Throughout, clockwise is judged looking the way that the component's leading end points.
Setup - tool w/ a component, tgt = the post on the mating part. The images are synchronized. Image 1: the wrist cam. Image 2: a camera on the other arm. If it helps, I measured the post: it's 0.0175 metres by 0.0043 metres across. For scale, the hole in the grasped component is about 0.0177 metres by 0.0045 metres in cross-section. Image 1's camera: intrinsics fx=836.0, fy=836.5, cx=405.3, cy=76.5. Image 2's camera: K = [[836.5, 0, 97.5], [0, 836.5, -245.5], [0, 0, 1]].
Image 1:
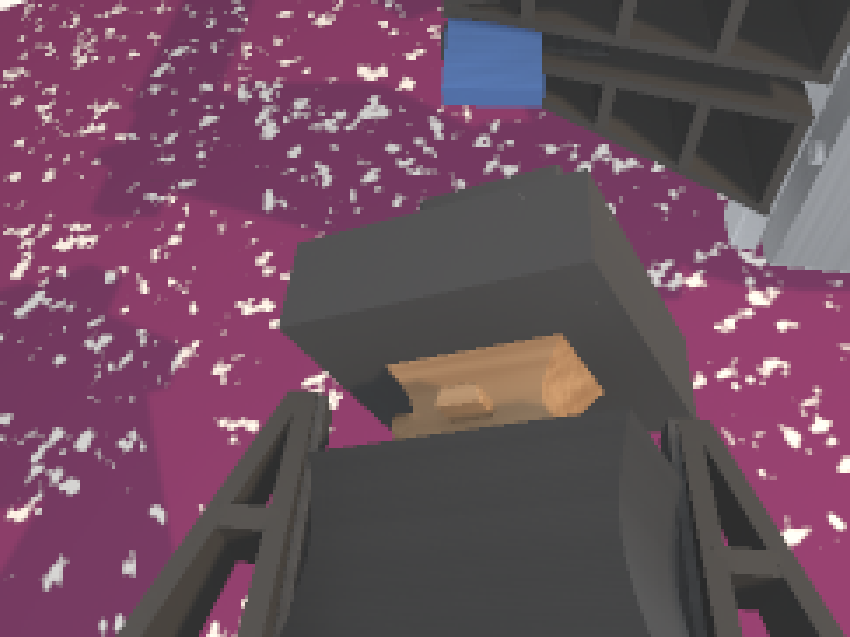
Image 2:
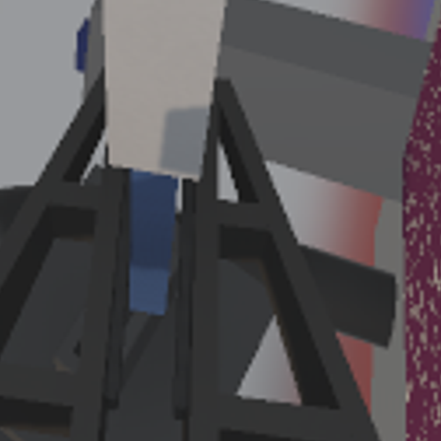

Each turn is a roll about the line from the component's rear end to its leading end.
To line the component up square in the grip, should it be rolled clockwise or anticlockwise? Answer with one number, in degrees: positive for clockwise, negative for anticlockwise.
25
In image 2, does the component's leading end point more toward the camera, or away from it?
toward
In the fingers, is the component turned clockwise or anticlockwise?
anticlockwise
